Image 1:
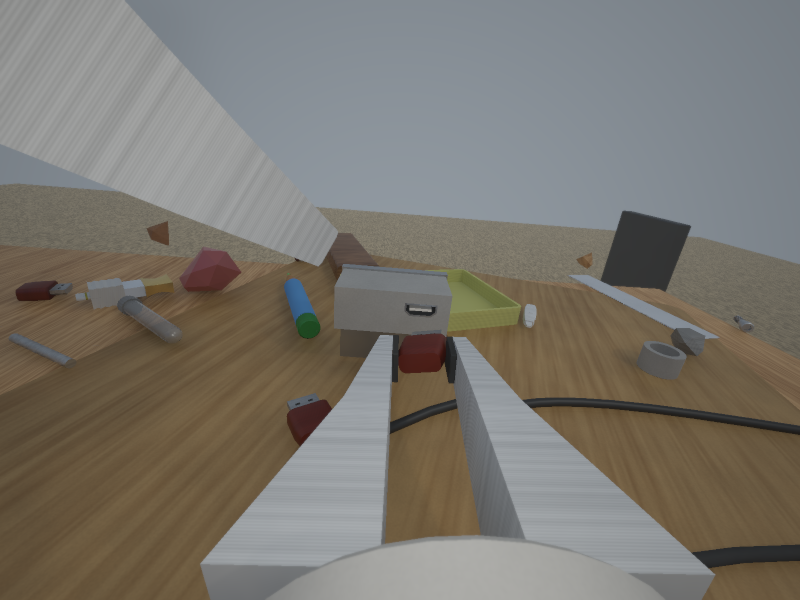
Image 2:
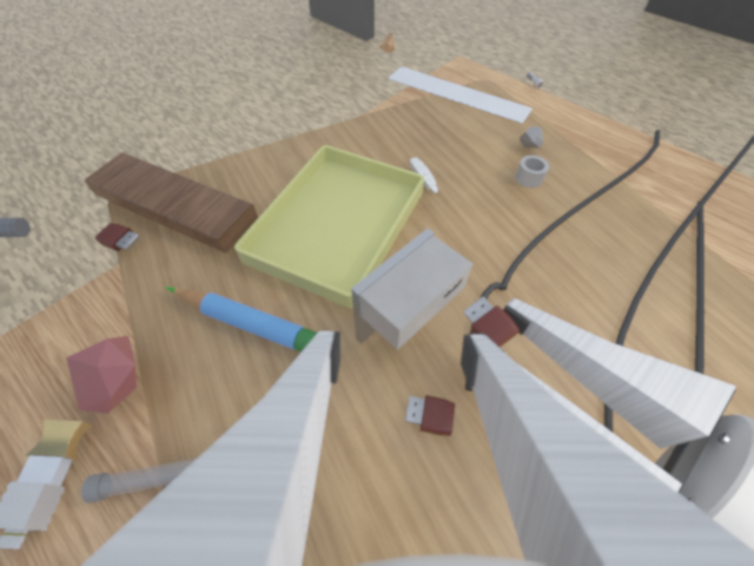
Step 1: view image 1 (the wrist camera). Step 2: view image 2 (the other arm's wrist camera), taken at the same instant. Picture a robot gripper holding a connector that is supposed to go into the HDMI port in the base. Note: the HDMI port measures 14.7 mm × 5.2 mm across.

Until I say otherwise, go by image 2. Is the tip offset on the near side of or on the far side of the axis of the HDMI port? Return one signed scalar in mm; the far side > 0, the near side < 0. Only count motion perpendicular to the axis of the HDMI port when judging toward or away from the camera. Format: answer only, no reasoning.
7
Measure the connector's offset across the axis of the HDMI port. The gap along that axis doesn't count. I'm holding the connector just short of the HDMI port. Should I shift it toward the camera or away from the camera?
I should shift it toward the camera.
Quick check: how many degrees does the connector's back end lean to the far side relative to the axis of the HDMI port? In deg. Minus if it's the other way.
-7
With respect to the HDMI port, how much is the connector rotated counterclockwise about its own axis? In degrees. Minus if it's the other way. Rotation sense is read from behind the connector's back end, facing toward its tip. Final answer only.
16
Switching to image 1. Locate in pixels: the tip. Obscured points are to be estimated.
x=427, y=334
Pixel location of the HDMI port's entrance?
x=420, y=310
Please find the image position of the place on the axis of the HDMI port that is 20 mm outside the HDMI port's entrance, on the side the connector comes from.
x=422, y=329
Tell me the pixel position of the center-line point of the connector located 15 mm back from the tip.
x=423, y=350
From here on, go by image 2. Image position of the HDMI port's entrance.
x=453, y=288
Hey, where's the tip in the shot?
x=473, y=305
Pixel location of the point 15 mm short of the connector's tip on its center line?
x=491, y=325
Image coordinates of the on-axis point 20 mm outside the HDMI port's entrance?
x=482, y=311
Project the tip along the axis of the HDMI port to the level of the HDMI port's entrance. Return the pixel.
x=454, y=291
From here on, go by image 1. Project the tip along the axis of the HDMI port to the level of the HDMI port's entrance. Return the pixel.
x=426, y=322
